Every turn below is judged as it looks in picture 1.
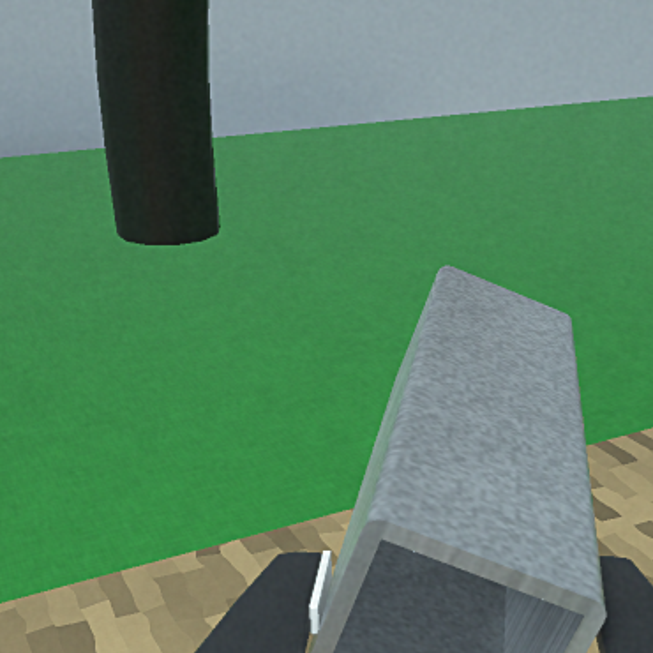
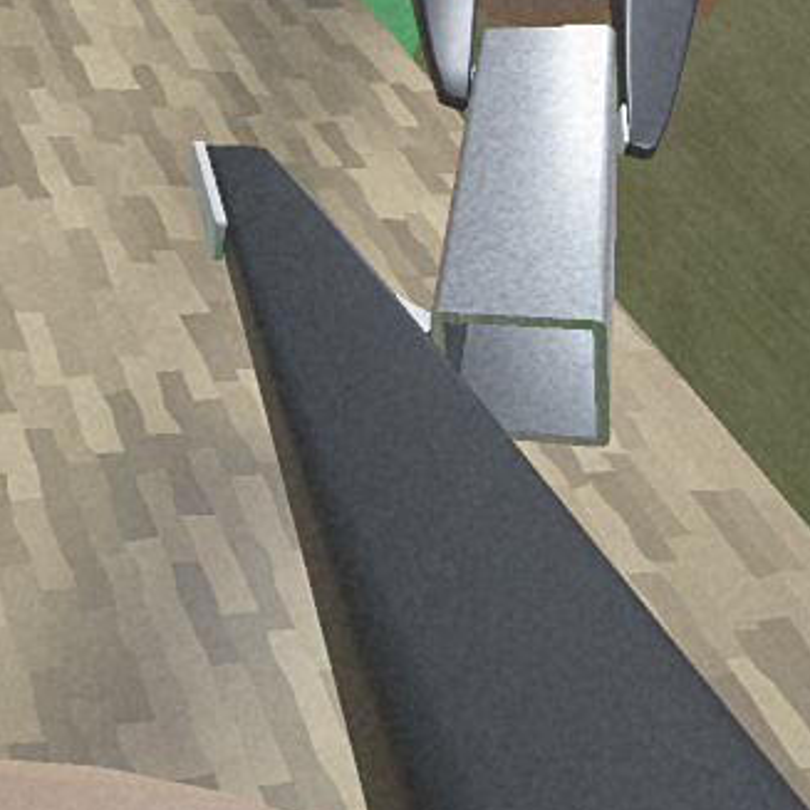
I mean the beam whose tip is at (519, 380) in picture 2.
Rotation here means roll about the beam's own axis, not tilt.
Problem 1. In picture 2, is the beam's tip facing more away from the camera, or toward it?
Toward
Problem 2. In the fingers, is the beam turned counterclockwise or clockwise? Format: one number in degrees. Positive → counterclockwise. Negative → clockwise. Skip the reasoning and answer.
-21
